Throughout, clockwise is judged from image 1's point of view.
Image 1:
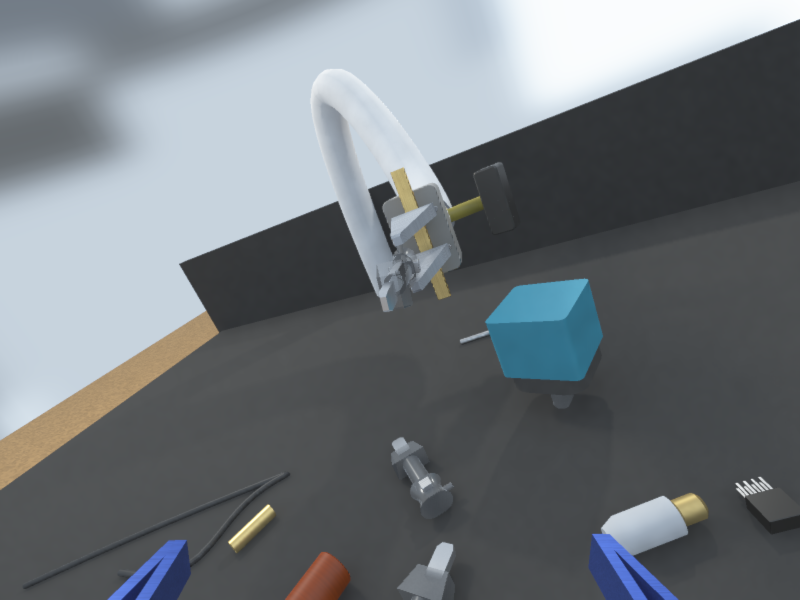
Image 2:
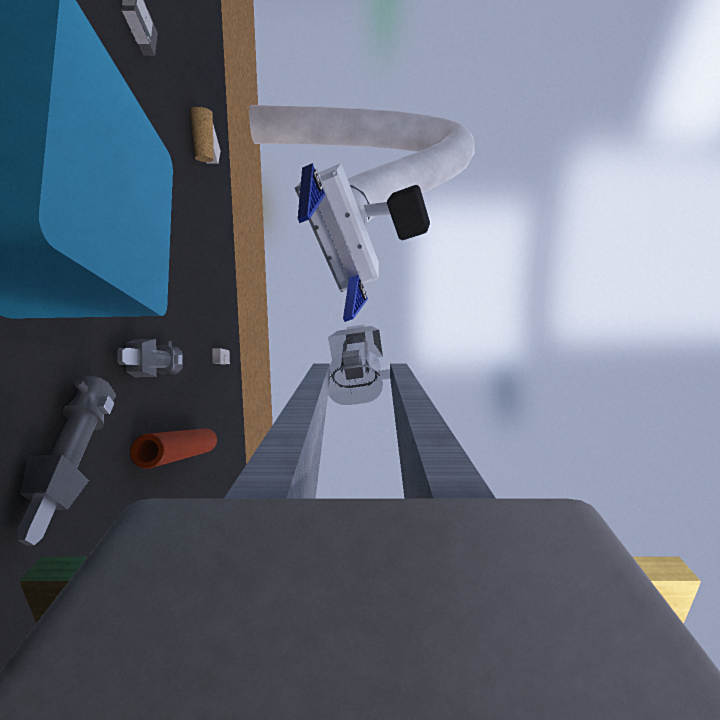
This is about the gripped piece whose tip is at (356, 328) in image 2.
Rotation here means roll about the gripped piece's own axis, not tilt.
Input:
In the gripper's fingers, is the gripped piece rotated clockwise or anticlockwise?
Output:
Clockwise

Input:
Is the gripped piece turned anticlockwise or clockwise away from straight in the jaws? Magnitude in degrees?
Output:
Clockwise, 9°
